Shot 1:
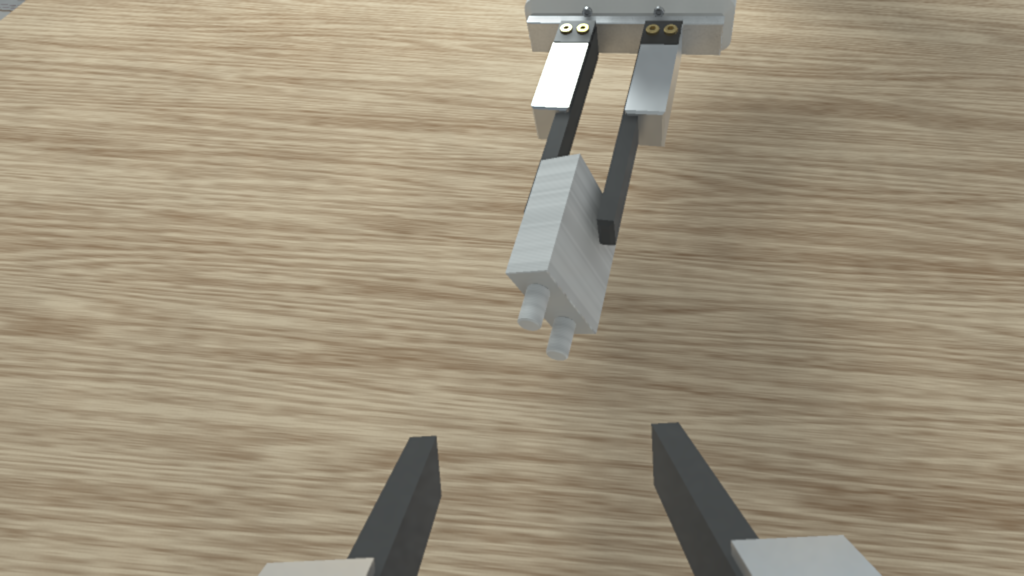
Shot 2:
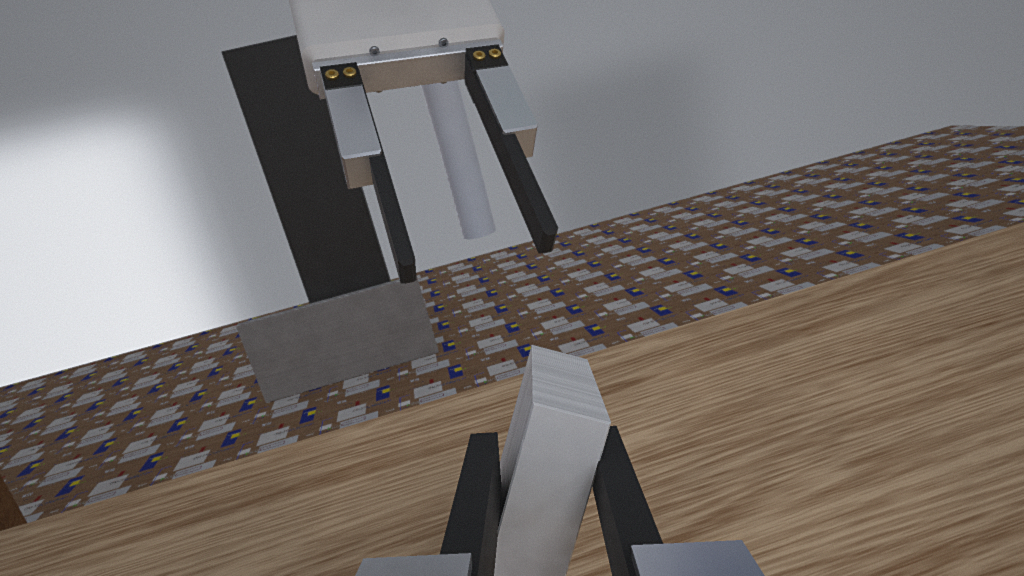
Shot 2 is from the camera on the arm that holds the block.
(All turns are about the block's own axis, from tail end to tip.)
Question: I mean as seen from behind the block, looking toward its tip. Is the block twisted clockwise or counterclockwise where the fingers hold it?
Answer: clockwise

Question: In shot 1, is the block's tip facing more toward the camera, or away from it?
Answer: toward

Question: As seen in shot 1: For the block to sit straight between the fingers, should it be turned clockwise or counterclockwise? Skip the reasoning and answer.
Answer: clockwise

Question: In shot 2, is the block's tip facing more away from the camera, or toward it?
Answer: away

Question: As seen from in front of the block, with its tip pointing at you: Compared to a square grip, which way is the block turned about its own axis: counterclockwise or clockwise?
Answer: counterclockwise
